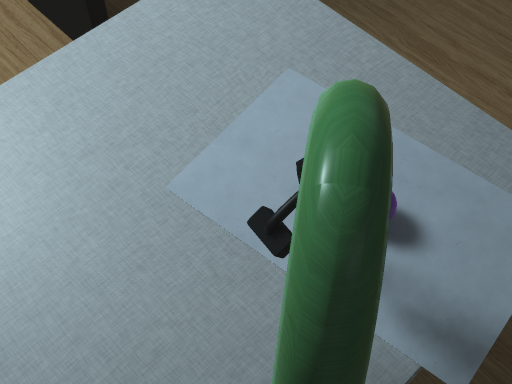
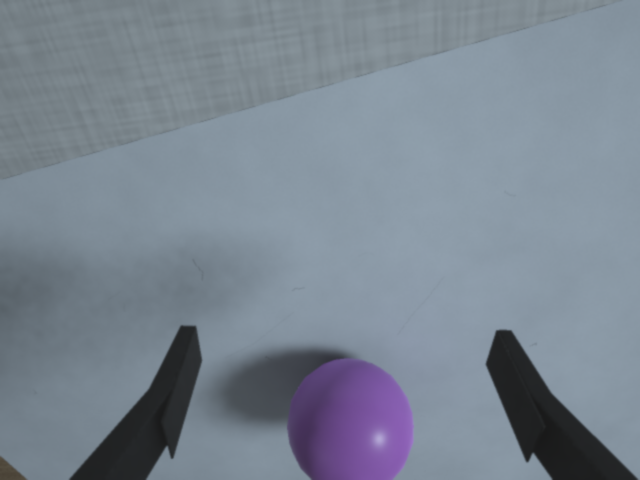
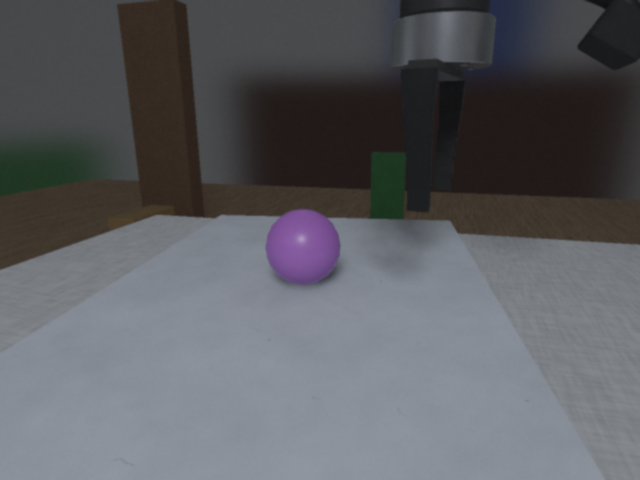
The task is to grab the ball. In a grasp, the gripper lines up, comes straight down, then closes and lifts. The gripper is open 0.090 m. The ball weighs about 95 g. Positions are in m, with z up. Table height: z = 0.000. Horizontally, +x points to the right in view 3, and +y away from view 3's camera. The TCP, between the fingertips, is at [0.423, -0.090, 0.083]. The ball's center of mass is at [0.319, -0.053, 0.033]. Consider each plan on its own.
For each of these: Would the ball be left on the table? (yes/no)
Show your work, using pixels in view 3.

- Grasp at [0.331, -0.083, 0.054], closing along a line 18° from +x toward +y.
Open fingertips: [260, 238] and [365, 228]
Their height above the table: 0.054 m
Way in: clear.
The fingers overlap it by 0.002 m from their tips.
They meet a corner or a slope.
That's too steep for friction to hold.
Answer: yes

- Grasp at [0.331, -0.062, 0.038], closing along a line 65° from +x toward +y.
Open fingertips: [291, 259] and [336, 231]
Their height above the table: 0.038 m
Way in: clear.
The fingers overlap it by 0.028 m from their tips.
Width at the pads: 0.063 m
Once gripped, the pads press on it about 15° from head-on.
Weight: about 95 g
Center of mass: [303, 246], 0.014 m horizontally from the middle of where it's gripped
The pads can hold that.
Answer: no

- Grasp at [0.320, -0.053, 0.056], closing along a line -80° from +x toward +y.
Open fingertips: [297, 211] and [311, 235]
Their height above the table: 0.056 m
Way in: clear.
The fingers overlap it by 0.011 m from their tips.
They meet a corner or a slope.
That's too steep for friction to hold.
Answer: yes

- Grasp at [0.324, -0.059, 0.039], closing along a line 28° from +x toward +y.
Open fingertips: [260, 250] and [351, 235]
Their height above the table: 0.039 m
Way in: clear.
The fingers overlap it by 0.028 m from their tips.
Width at the pads: 0.065 m
Once gripped, the pads press on it about 10° from head-on.
Weight: about 95 g
Center of mass: [303, 246], 0.007 m horizontally from the middle of where it's gripped
The pads can hold that.
Answer: no

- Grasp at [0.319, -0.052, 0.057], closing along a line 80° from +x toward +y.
Open fingertips: [290, 234] and [311, 210]
Their height above the table: 0.057 m
Way in: clear.
The fingers overlap it by 0.010 m from their tips.
They meet a corner or a slope.
That's too steep for friction to hold.
Answer: yes

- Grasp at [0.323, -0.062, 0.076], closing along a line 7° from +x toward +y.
Open fingertips: [253, 203] and [358, 200]
Their height above the table: 0.076 m
Way in: clear.
Between the pads: nothing. They close 0.009 m short of it.
Answer: yes
